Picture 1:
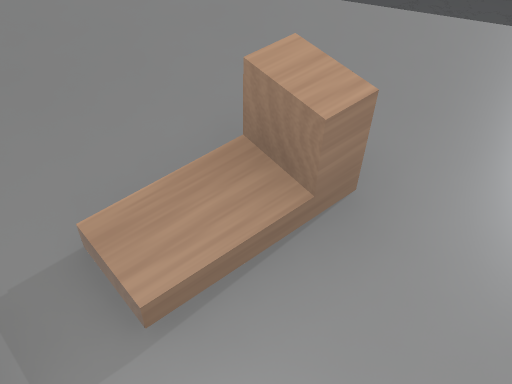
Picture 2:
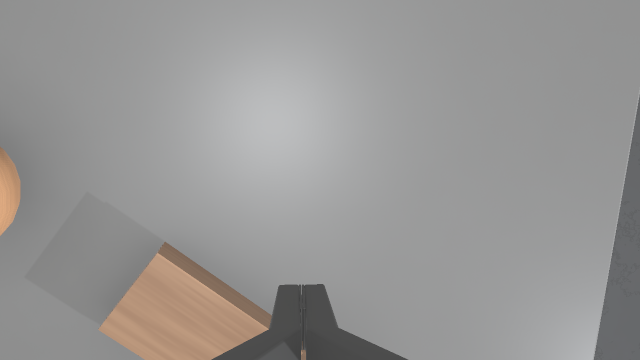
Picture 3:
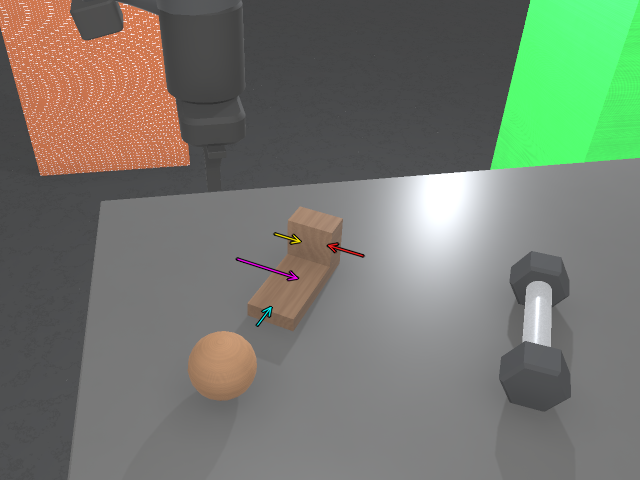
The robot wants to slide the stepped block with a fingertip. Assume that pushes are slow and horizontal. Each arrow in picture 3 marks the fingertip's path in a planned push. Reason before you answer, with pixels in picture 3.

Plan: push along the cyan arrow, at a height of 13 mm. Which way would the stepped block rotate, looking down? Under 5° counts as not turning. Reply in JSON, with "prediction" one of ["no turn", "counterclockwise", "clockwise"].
Center of mass: [304, 263]
Path: [257, 325] to [270, 307]
Looking along the push, its line passes 3 mm left of the center of mass.
That leaves almost no lever to turn it.
Answer: {"prediction": "no turn"}
